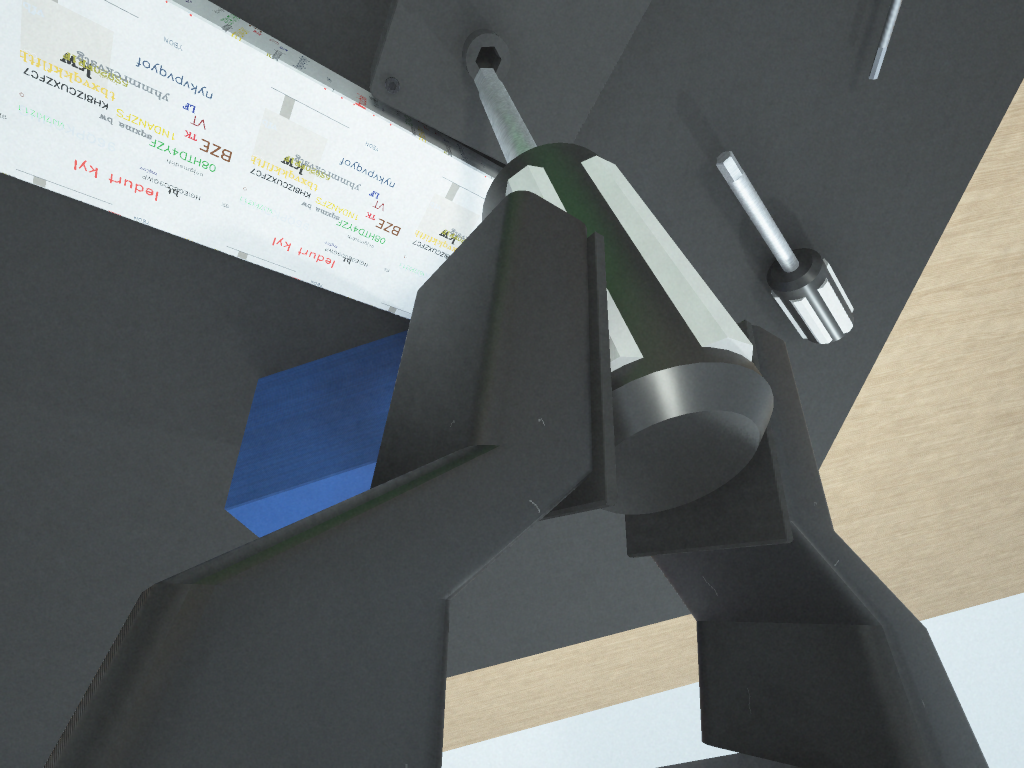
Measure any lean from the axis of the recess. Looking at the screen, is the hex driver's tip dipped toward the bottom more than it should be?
No

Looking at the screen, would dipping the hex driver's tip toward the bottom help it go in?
Yes

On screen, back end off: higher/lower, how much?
Lower, 5°

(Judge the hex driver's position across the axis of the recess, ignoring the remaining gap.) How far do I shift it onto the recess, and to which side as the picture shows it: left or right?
2 mm to the right

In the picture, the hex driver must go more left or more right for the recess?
More right

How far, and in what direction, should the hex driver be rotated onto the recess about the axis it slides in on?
5 degrees counterclockwise

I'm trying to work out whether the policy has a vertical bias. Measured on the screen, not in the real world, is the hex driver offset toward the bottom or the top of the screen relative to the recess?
Bottom

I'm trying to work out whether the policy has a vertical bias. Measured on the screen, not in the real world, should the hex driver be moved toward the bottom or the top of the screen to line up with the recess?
Top

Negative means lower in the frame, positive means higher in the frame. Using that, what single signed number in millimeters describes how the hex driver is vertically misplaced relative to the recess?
-4 mm
